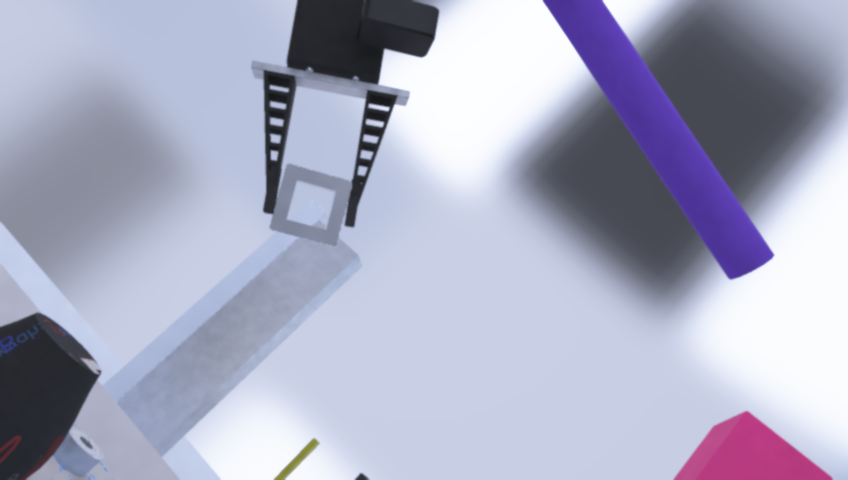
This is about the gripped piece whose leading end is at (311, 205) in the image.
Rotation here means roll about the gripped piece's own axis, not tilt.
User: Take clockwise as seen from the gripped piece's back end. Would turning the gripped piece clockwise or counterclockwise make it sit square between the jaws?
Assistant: Clockwise

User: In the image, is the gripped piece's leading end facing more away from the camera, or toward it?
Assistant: Toward
